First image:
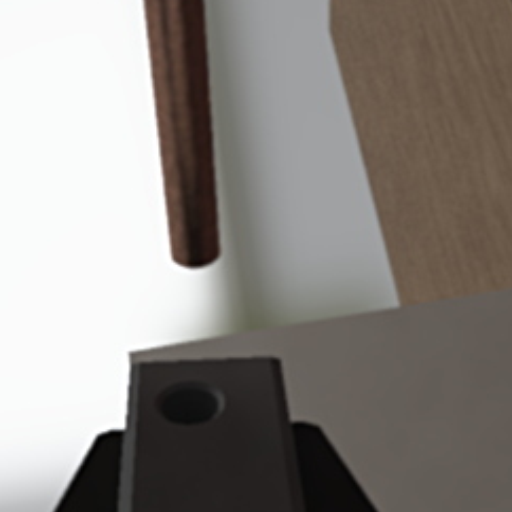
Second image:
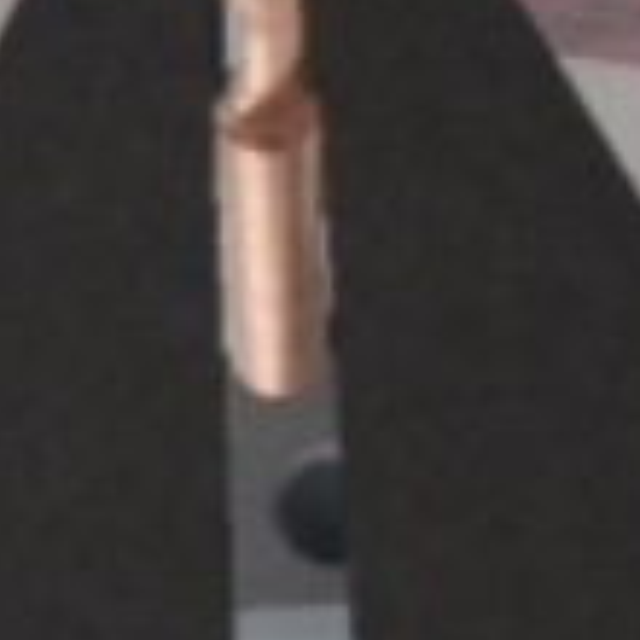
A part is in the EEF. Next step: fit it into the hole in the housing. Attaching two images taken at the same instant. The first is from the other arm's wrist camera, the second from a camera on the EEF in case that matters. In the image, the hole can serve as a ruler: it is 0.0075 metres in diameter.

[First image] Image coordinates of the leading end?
(195, 258)

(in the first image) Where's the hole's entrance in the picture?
(189, 402)

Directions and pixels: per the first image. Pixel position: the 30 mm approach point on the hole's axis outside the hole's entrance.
(177, 177)

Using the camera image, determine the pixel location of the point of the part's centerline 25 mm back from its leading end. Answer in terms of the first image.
(176, 37)

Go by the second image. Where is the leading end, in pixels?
(278, 354)

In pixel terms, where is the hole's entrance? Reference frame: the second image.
(334, 506)

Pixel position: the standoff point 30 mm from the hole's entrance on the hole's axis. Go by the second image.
(302, 290)

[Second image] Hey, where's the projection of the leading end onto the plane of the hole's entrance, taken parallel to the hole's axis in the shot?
(300, 485)

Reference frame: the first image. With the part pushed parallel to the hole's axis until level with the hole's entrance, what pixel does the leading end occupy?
(201, 391)

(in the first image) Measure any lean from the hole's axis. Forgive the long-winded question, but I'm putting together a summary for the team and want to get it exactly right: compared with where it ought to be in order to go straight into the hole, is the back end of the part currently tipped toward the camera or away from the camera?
Toward

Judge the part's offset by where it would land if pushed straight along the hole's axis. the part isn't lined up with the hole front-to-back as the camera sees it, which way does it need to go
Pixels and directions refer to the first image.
forward, toward the camera

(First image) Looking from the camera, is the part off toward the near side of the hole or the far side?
Far side
